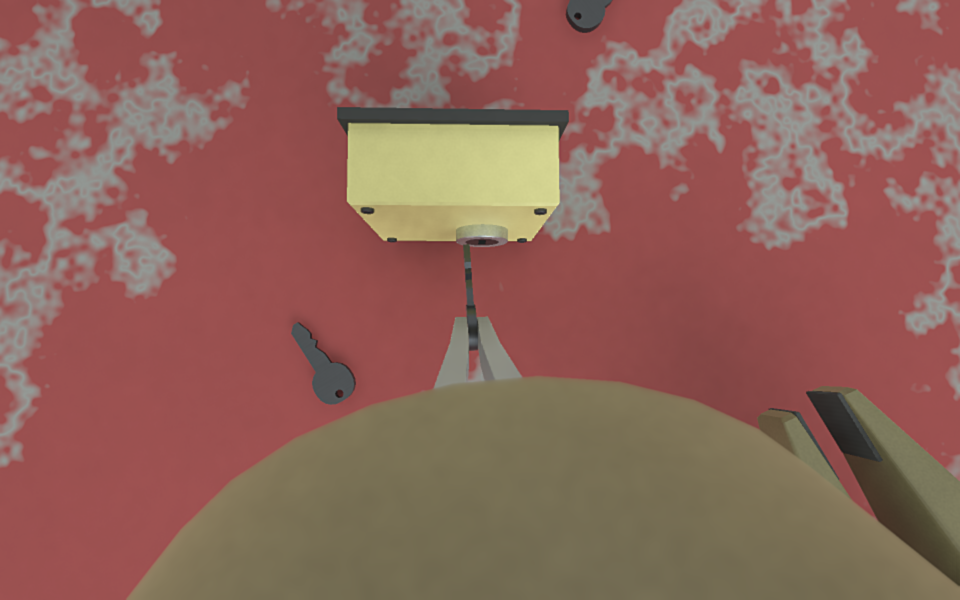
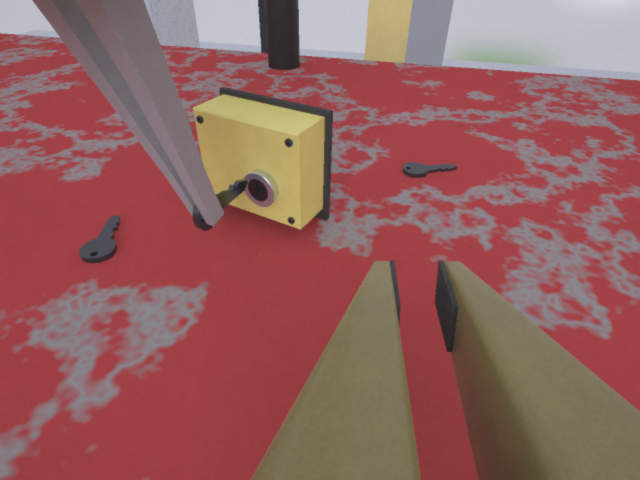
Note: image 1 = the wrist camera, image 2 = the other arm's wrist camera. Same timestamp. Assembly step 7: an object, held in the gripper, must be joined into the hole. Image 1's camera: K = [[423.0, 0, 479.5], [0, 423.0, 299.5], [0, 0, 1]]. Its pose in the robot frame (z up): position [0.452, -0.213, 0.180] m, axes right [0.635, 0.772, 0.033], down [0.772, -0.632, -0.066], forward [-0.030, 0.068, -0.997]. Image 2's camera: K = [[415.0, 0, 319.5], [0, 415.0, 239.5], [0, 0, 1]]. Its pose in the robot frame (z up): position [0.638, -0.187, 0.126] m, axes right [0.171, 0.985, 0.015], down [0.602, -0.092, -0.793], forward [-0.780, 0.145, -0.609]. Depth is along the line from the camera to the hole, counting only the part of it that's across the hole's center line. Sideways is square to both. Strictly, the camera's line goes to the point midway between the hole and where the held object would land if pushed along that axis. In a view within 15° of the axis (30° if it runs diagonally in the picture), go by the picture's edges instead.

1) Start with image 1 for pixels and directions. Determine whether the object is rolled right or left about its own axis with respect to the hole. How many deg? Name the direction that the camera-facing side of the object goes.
Right, 2°
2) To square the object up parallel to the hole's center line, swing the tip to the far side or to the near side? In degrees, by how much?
Far side, 1°
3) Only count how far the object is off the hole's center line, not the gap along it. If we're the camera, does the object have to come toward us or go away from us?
away from us
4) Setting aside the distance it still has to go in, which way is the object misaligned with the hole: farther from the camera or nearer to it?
Nearer
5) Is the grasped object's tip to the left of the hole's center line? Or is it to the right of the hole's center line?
Left
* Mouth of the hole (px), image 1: (482, 242)
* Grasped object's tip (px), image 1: (466, 244)
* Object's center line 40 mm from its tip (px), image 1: (472, 342)
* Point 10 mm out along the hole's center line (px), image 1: (482, 265)
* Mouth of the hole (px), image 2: (257, 190)
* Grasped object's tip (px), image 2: (245, 181)
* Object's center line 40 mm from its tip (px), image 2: (200, 217)
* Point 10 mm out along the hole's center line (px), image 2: (247, 198)
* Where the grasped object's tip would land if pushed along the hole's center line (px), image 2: (247, 179)
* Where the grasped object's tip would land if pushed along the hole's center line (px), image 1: (466, 239)
